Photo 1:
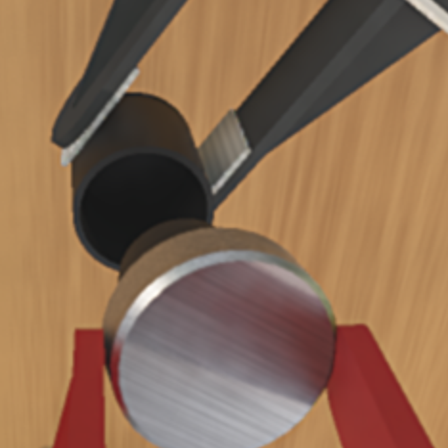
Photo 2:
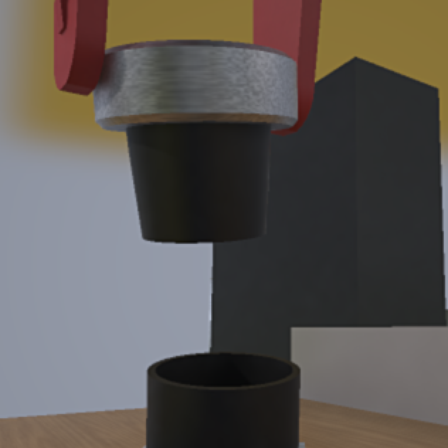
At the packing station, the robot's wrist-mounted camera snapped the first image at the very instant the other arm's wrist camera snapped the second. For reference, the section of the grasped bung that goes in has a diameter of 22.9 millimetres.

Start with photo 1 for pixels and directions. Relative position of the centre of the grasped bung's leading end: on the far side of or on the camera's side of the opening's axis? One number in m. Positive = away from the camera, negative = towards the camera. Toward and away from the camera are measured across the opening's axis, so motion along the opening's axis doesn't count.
+0.0015
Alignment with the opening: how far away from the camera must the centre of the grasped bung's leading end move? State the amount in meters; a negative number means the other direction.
-0.0015
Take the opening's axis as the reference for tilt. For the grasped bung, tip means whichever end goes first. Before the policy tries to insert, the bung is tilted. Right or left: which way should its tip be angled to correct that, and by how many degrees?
Right, 8 degrees
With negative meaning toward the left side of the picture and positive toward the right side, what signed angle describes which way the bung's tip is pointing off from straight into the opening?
-8°
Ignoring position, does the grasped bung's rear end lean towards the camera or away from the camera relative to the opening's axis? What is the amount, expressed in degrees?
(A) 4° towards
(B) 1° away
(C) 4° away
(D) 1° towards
A
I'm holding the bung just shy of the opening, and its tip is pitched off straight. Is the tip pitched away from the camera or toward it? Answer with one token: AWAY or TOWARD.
AWAY
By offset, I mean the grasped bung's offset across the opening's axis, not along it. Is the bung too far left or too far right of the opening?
right
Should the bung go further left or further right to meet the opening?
left
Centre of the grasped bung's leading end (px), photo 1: (179, 278)
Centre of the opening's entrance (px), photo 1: (143, 212)
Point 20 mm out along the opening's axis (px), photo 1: (154, 265)
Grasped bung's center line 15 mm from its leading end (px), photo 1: (203, 320)
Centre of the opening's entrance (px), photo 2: (225, 368)
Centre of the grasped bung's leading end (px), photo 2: (204, 234)
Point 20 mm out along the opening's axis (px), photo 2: (227, 253)
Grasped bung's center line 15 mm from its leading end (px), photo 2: (200, 143)
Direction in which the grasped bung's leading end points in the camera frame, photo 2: [0.02, 0.98, 0.18]
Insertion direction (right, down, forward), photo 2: [-0.02, 1.00, 0.04]
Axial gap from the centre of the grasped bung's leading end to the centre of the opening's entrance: 0.0232 m
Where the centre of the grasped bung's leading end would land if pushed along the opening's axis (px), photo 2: (202, 369)
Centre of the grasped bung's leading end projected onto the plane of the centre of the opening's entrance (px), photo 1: (165, 215)
